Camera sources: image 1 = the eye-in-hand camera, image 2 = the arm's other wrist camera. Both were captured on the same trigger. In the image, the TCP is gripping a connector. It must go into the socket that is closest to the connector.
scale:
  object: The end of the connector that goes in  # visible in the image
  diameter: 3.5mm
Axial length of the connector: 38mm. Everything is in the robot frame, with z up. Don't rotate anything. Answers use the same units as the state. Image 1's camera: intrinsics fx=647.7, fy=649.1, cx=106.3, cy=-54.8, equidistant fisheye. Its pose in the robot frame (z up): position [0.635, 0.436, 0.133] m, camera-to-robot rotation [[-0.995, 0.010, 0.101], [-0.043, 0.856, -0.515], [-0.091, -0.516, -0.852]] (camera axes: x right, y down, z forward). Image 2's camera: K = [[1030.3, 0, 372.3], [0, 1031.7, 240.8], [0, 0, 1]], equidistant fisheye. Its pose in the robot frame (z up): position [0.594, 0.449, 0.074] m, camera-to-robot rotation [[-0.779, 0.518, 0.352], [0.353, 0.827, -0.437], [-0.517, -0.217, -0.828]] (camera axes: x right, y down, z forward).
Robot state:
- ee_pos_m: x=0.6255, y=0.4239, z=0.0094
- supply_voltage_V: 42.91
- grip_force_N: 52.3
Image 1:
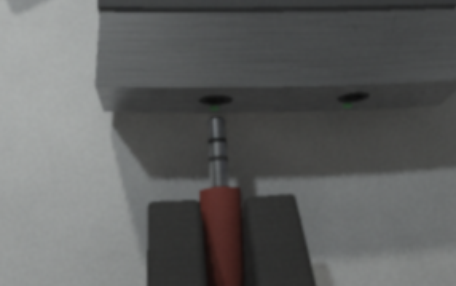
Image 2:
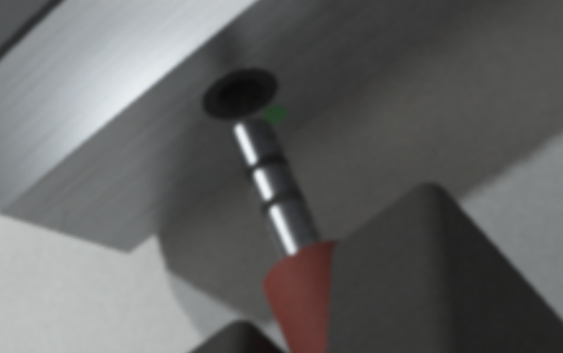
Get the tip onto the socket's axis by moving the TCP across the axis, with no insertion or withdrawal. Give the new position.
x=0.6255, y=0.4239, z=0.0089
